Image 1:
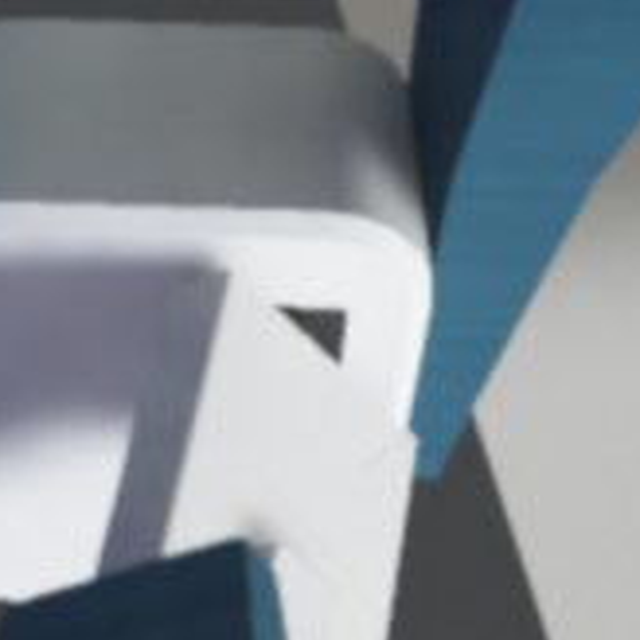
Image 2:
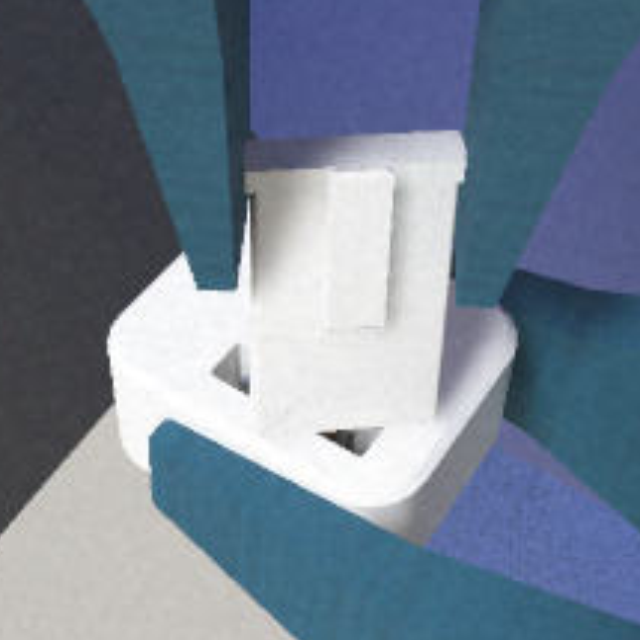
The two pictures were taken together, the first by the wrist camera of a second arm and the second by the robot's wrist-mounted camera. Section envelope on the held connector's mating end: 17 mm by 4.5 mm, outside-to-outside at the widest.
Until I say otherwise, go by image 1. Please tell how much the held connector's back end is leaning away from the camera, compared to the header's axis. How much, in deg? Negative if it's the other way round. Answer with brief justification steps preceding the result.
If it were straight, the held connector would be seen about 49° from end-on
It's seen about 56° from end-on
Its back end leans 56 - 49 = 7° away from the camera, so its leading end points towards the camera
Final answer: +7
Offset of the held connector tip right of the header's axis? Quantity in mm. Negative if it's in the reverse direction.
+0.4
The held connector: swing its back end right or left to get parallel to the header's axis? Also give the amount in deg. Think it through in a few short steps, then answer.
Leading end at [297, 364]
10 mm back along its center line: [263, 522]
If it were straight, that would be at [303, 513]
The difference has a component of 40.0 px left
At about 19.81 px/mm, that's 40.0 / 19.81 = 2.0 mm
Its back end leans asin(2.0 / 10) = 12° that way, so its leading end points right
Final answer: 12° right
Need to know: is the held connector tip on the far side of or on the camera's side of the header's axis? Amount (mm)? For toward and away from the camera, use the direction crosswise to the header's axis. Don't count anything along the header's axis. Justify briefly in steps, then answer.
Image 1: leading end at [297, 364], header at [291, 410]
Image 2: leading end at [342, 415], header at [297, 397]
Let g be the gap along the axis, d the offset away from image 1's camera, and s the offset to the right in image 1
s ≈ 0.4 mm
In image 1 it looks -2.5 mm out along the axis: 0.77 g + 0.64 d = -2.5
In image 2 it looks 4.2 mm across the axis (right is positive): -0.89 d - 0.45 s = 4.2
Solving: g = 0.8 mm, d = -4.9 mm
Final answer: 4.9 mm to the camera's side
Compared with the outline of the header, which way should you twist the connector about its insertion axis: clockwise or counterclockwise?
Twist it clockwise.
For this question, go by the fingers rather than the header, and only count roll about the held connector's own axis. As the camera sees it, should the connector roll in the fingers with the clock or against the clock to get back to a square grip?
with the clock
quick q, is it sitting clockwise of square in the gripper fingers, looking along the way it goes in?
no
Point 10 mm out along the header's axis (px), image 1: [297, 556]
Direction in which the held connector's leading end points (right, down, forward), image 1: [0.21, -0.80, 0.56]
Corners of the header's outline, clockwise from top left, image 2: [238, 340], [389, 422], [361, 458], [208, 373]
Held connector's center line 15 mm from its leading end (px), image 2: [348, 286]
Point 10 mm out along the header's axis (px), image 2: [299, 331]
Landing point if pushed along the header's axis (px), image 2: [342, 420]
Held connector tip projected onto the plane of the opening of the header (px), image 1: [296, 352]
